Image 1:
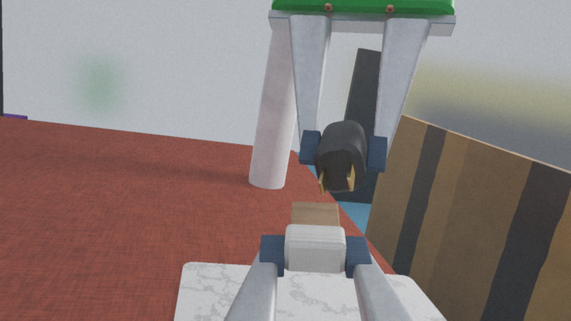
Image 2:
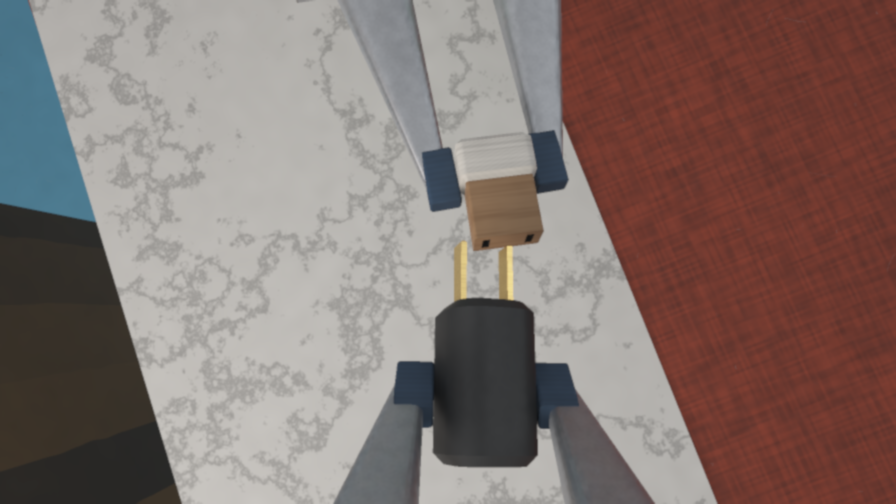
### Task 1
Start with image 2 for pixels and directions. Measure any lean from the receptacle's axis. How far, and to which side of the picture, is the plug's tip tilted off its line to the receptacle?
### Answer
8° to the right
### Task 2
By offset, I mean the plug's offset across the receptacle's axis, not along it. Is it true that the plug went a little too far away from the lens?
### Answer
No
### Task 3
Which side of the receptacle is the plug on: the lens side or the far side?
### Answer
the lens side
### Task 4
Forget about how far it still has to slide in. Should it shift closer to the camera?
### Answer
No
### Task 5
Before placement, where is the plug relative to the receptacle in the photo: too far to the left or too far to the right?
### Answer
It's too far to the left.
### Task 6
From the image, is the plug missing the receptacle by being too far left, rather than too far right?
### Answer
Yes
